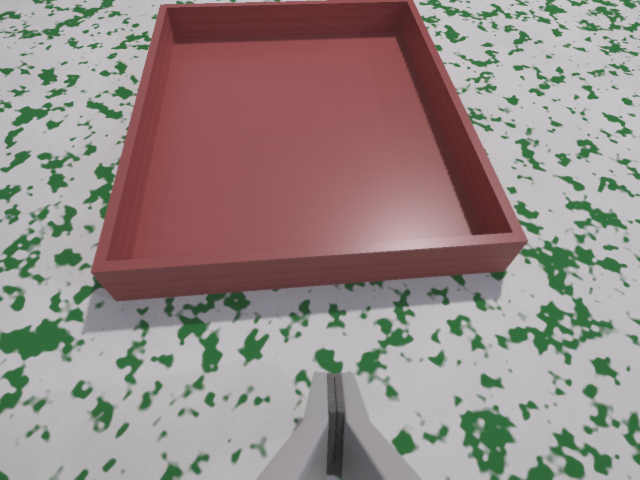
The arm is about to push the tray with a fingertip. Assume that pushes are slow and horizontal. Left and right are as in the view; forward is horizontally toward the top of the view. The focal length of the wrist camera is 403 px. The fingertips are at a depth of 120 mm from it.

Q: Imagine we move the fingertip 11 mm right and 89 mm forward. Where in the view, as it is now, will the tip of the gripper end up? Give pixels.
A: (355, 181)

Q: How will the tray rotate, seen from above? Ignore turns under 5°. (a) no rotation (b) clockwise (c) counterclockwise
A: c
